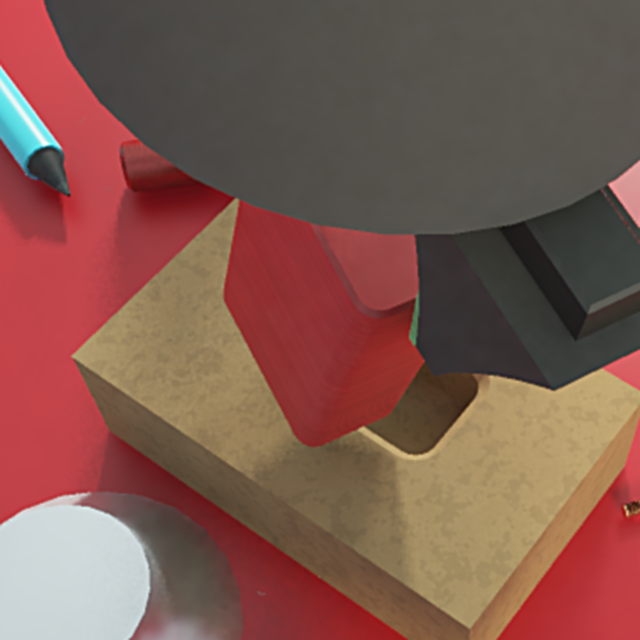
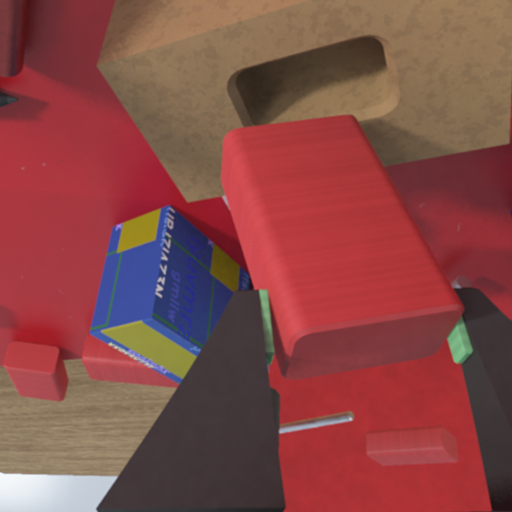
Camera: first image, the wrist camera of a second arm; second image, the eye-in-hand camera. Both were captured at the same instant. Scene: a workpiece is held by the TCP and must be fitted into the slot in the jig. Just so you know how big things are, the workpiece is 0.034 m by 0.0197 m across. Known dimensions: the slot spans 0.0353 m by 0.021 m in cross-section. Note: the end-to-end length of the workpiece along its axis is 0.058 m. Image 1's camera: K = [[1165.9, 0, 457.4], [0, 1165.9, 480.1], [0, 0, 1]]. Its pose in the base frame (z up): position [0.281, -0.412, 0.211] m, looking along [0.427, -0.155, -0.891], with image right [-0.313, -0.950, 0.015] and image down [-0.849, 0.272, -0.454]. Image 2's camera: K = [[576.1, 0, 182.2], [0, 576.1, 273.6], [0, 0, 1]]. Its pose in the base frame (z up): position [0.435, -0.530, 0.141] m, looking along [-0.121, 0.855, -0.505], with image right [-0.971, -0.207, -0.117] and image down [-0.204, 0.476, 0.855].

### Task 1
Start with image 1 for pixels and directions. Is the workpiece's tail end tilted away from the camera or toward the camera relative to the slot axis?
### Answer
toward

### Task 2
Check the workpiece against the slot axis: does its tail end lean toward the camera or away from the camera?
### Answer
toward

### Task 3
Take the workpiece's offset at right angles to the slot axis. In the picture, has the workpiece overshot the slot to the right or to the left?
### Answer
It has overshot to the left.

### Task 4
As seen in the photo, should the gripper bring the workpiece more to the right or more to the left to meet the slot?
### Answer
It should bring it more to the right.

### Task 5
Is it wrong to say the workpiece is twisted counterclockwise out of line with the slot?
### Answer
Yes

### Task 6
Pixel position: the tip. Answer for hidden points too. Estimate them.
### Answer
(308, 349)

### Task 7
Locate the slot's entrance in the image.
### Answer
(377, 368)

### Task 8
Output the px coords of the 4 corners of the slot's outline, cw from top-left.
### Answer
(338, 285), (488, 377), (420, 458), (267, 359)

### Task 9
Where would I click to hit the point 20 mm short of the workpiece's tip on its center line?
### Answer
(326, 303)

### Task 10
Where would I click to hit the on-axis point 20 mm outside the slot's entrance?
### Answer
(372, 305)

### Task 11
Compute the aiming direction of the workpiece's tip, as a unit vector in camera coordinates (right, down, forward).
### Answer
[-0.26, 0.26, 0.93]

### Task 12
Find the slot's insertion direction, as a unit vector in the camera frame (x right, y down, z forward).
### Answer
[-0.02, 0.45, 0.89]

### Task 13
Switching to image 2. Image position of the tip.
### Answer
(286, 150)

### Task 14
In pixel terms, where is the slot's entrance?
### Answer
(312, 93)

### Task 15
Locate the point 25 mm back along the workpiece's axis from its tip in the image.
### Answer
(317, 222)

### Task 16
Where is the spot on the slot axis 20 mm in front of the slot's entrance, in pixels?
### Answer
(311, 154)

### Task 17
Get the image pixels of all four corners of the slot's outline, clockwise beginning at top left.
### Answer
(229, 78), (381, 38), (393, 107), (256, 138)

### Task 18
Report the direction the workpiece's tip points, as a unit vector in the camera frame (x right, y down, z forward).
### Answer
[-0.17, -0.78, 0.60]

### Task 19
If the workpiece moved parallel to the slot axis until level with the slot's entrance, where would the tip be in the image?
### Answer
(287, 125)

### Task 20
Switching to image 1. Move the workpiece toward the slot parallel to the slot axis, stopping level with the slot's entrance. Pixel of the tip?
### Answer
(313, 376)

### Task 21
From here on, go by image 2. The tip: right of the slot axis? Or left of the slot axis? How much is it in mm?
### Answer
left, 6.0 mm
